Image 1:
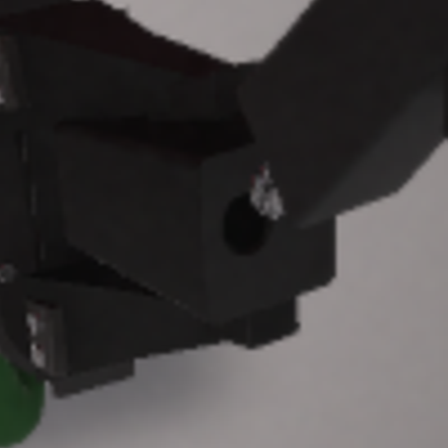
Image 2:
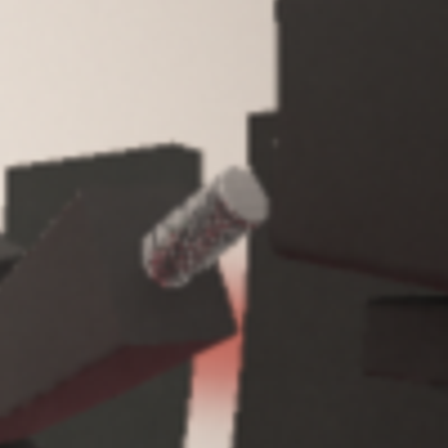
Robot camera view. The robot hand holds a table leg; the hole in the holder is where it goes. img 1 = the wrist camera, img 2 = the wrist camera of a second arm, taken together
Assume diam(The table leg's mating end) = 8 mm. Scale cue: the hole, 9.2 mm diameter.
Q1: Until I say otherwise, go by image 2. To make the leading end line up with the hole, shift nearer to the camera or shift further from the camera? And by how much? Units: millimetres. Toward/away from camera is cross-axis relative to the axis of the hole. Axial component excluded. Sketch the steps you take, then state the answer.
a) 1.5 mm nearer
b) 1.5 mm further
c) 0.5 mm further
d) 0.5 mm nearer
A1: Image 2: leading end at [245, 194], hole at [322, 139]
Image 1: leading end at [270, 193], hole at [248, 222]
Let g be the gap along the axis, d the offset away from image 2's camera, and s the offset downward in image 2
s ≈ 6.9 mm
In image 2 it looks 9.5 mm out along the axis: 0.79 g - 0.61 d + 0.02 s = 9.5
In image 1 it looks 2.1 mm out along the axis: 0.57 g + 0.7 d - 0.42 s = 2.1
Solving: g = 10.7 mm, d = -1.5 mm
Answer: b

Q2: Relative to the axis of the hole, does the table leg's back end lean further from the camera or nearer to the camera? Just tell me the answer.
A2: further

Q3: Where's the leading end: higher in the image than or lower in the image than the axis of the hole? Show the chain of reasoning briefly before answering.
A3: Leading end at [245, 194], hole at [322, 139]
Gap along the axis ≈ 10.6 mm
Pushed straight in, it lands at [310, 203]
Its miss has a component of 65.0 px toward the bottom of the picture
Scale that way ≈ 9.47 px/mm
Offset = 65.0 / 9.47 = 6.9 mm
Answer: lower

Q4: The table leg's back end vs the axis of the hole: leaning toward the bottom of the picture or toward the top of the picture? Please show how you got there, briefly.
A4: Leading end at [245, 194]
50 mm back along its center line: [40, 354]
If it were straight, that would be at [16, 167]
The difference has a component of 180.9 px toward the bottom of the picture
At about 6.54 px/mm, that's 180.9 / 6.54 = 27.7 mm
Its back end leans asin(27.7 / 50) = 34° that way, so its leading end points toward the top of the picture
Answer: down
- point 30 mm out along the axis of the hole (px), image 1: [354, 260]
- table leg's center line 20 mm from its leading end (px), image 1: [329, 130]
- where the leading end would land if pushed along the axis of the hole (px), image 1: [236, 183]

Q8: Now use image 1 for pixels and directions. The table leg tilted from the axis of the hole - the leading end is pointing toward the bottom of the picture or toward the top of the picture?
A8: down

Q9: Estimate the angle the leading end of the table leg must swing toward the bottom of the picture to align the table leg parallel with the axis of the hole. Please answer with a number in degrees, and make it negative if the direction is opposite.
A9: -30

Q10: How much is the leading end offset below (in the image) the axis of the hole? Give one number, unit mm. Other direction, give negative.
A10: -5.2

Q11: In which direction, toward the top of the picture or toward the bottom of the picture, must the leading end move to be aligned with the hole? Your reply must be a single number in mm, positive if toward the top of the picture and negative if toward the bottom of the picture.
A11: -5.2
